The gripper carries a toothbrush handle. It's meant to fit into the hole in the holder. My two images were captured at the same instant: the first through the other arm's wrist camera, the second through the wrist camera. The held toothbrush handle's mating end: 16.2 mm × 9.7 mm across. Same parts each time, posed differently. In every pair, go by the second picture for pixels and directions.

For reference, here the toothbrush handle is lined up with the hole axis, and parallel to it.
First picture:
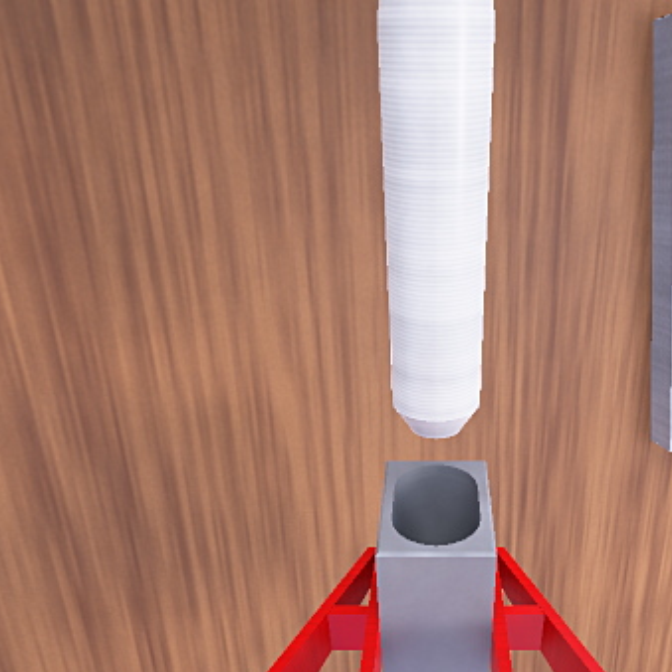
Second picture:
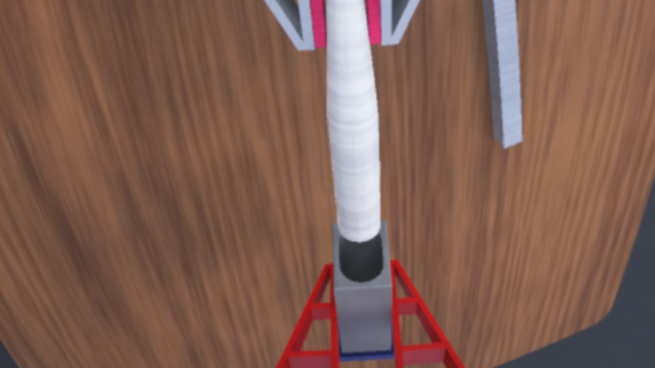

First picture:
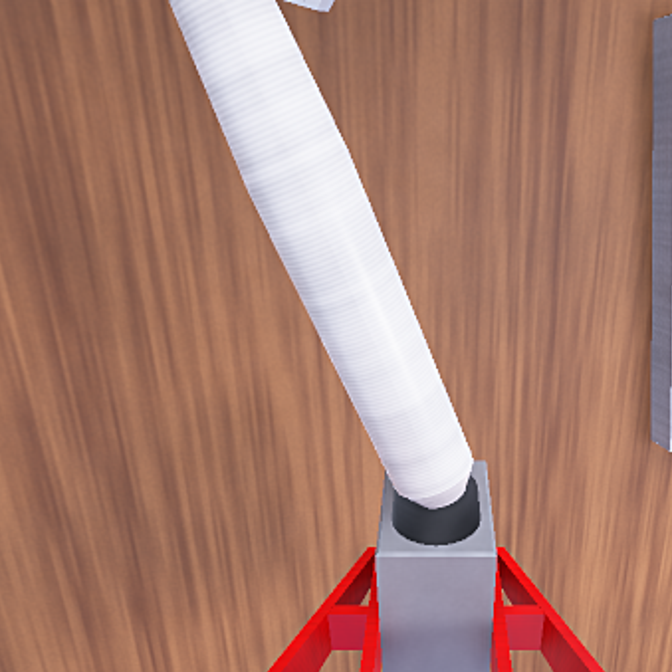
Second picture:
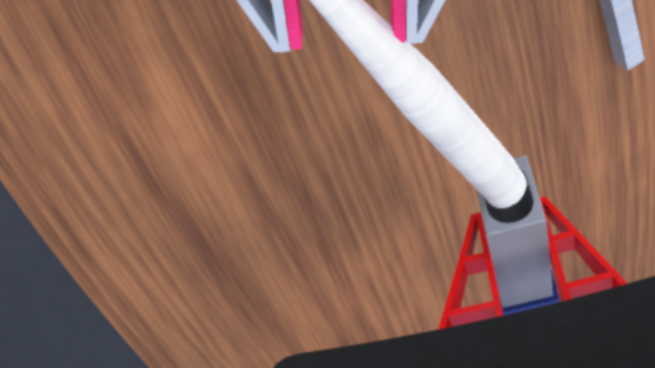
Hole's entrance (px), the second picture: (507,192)
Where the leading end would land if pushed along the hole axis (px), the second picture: (510,198)
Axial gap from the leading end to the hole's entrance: 3.9 mm

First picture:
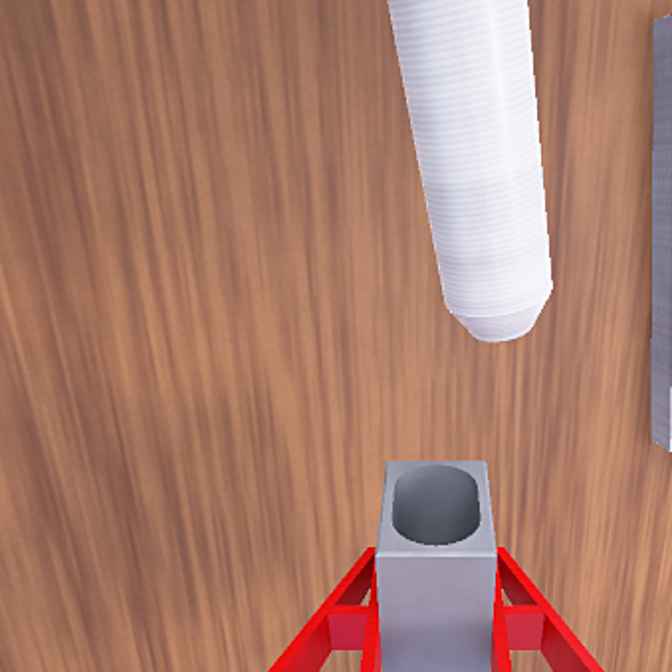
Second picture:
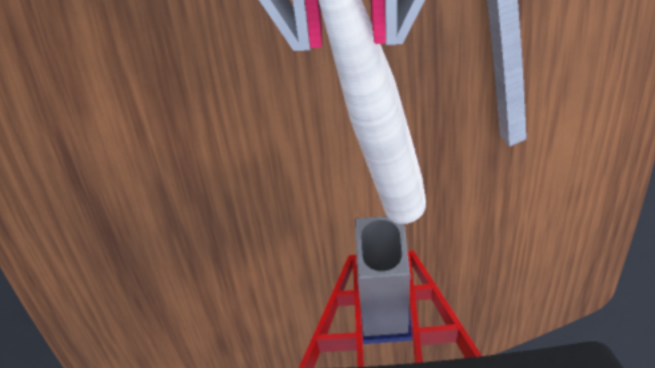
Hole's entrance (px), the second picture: (381,244)
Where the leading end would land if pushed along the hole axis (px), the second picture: (406,264)
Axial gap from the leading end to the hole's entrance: 27.1 mm

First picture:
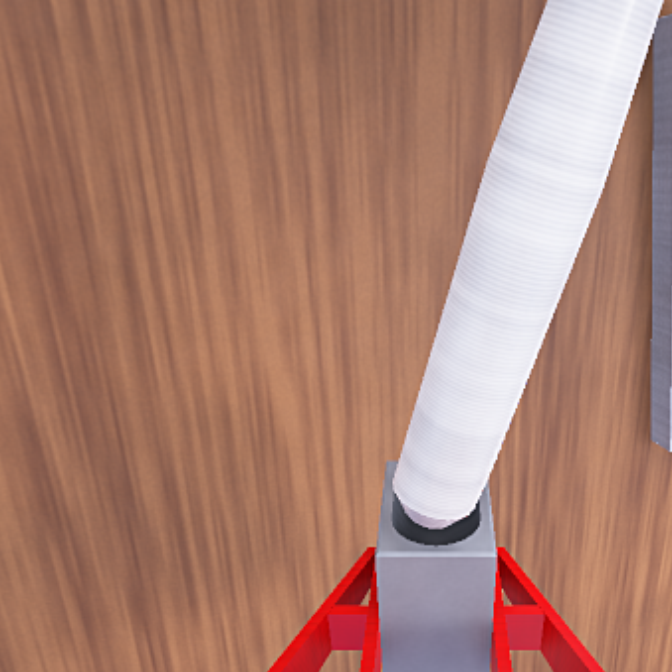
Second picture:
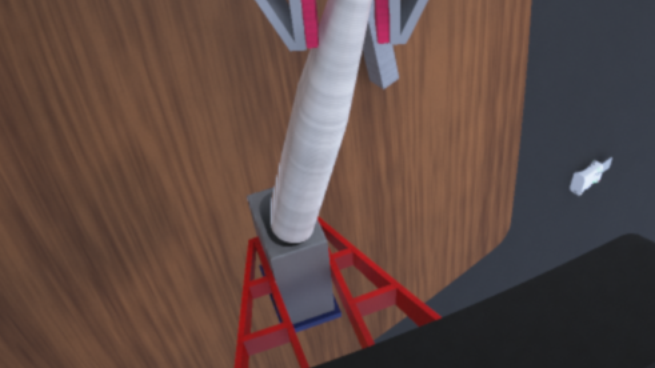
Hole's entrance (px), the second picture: (285,217)
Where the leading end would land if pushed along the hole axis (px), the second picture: (290,232)
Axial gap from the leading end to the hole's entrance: 3.1 mm

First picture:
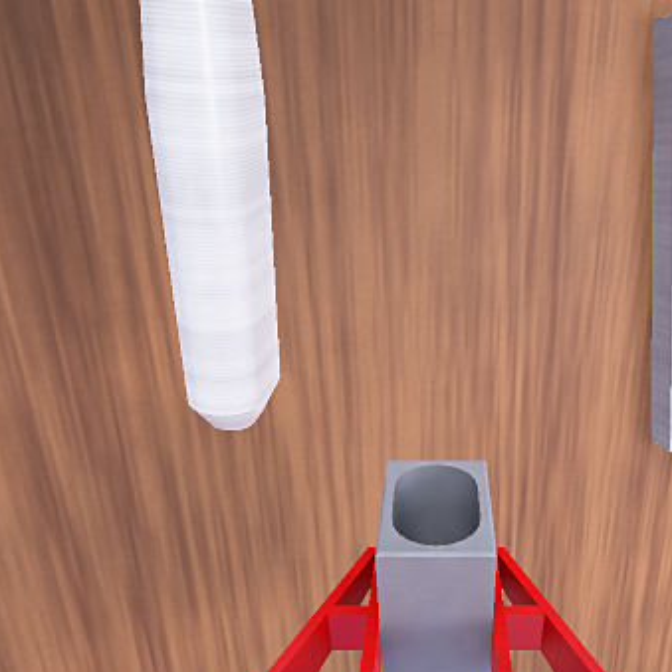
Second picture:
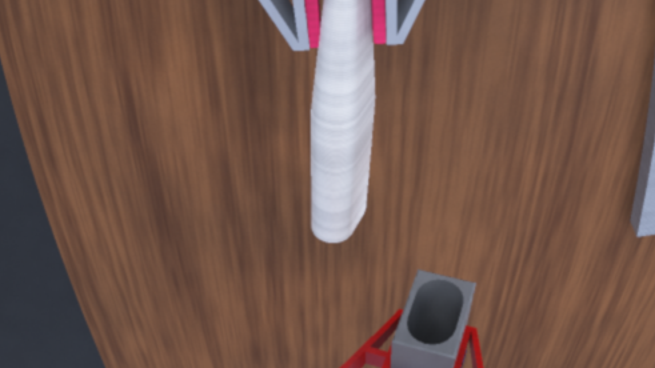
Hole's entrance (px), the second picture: (435,311)
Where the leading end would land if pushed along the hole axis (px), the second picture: (339,243)
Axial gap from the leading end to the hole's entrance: 6.5 mm

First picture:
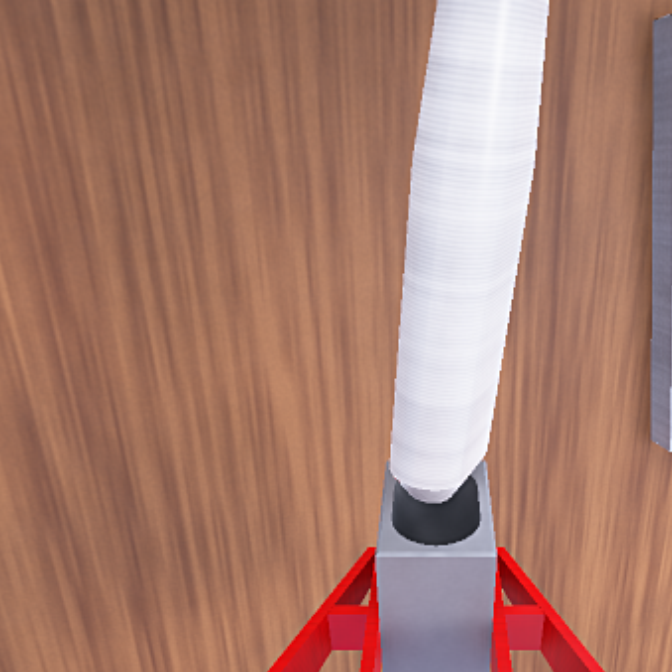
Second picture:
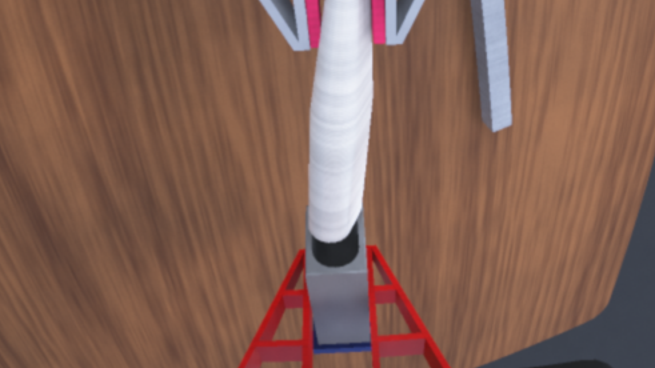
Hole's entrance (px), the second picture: (335,236)
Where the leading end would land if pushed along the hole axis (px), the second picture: (335,229)
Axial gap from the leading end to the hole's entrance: 1.7 mm
